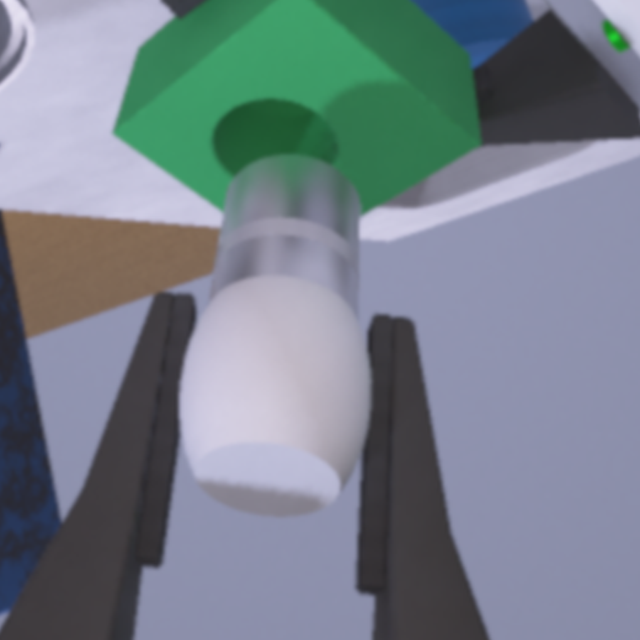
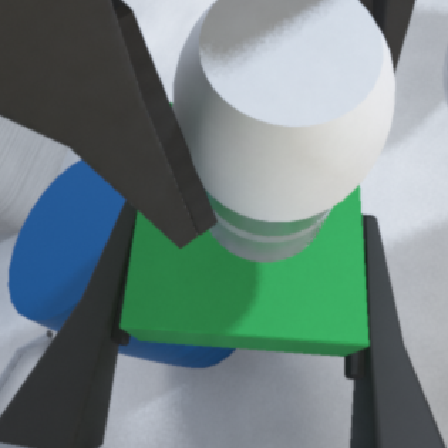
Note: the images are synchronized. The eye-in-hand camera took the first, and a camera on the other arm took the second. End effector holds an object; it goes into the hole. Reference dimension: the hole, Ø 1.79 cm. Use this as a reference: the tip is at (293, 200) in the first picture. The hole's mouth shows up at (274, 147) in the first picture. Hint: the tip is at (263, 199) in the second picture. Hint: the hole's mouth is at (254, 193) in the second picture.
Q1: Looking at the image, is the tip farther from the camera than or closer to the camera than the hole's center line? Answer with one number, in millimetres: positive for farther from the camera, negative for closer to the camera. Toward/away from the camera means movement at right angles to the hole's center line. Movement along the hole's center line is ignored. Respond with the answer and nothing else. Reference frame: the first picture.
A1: -5.0
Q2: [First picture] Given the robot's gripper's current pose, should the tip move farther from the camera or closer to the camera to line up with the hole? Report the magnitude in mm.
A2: 5.0 mm farther
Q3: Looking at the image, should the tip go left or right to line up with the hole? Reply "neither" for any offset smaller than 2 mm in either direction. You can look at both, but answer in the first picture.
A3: Left
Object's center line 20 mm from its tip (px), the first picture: (281, 327)
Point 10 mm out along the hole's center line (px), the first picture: (268, 197)
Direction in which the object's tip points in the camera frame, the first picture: [0.11, -0.65, 0.75]
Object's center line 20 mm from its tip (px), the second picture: (273, 140)
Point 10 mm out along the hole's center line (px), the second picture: (257, 171)
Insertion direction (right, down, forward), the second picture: [0.01, 0.51, 0.86]
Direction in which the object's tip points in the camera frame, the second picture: [0.01, 0.51, 0.86]
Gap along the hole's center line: 14.9 mm
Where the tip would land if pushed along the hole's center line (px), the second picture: (258, 229)
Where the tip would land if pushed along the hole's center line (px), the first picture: (299, 124)
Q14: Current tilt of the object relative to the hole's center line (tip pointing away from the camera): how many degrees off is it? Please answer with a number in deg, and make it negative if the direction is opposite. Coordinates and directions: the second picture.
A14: -0.1
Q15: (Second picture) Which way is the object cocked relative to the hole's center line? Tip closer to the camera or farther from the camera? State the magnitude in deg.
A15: 0.1 degrees closer
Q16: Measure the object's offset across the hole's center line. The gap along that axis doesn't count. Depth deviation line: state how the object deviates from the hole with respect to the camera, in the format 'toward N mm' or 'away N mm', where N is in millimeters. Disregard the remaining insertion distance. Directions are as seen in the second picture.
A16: toward 5.8 mm
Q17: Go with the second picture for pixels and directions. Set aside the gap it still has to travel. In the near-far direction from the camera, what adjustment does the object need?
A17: Move it farther from the camera.
